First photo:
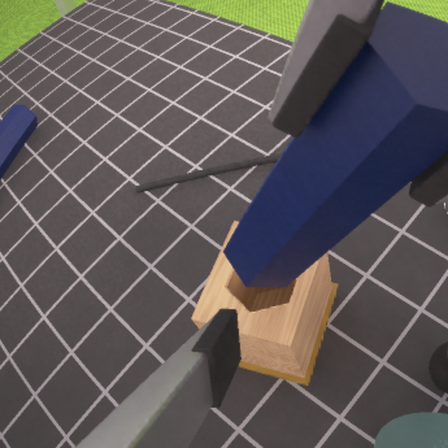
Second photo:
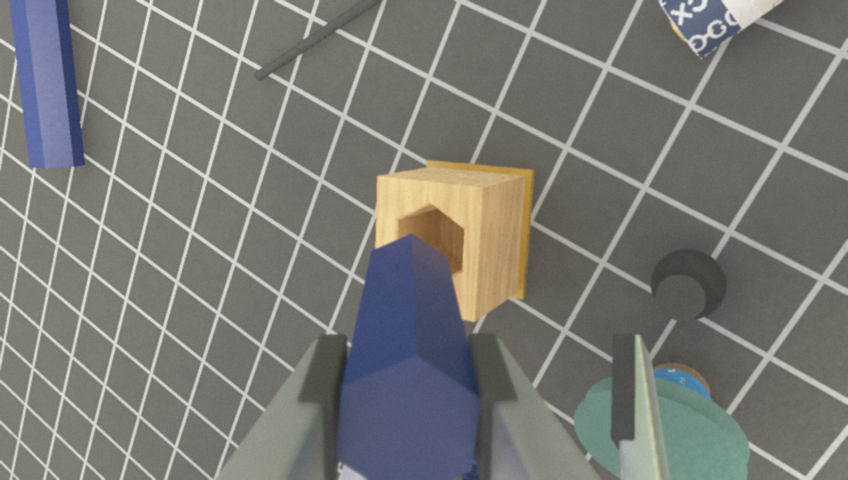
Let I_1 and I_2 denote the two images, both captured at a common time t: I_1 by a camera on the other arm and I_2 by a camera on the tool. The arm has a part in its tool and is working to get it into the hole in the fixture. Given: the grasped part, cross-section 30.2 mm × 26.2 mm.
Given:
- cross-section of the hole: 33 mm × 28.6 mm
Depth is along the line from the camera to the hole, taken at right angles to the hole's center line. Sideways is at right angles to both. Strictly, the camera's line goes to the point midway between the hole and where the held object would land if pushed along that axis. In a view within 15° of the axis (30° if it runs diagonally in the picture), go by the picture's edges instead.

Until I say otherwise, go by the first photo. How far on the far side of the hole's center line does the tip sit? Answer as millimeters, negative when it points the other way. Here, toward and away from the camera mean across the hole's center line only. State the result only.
-7.6

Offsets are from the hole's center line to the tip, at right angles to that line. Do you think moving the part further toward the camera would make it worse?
Yes

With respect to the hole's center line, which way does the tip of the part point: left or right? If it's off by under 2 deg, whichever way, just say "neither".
Left

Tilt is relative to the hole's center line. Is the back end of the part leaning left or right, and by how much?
Right, 23°

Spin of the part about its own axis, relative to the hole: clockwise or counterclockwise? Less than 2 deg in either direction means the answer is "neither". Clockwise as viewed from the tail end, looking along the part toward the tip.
Clockwise

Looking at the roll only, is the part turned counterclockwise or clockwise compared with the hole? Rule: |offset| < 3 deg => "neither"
Clockwise

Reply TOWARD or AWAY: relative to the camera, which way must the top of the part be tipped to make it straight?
AWAY

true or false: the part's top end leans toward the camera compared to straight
true
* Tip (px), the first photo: (262, 252)
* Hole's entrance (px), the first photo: (263, 277)
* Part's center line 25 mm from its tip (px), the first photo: (285, 225)
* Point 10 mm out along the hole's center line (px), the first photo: (258, 265)
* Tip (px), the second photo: (407, 275)
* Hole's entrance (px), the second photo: (428, 246)
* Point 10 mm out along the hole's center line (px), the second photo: (416, 250)
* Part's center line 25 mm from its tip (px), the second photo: (407, 298)
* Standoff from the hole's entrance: 29.4 mm
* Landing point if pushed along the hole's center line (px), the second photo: (445, 258)
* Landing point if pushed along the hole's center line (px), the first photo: (276, 289)
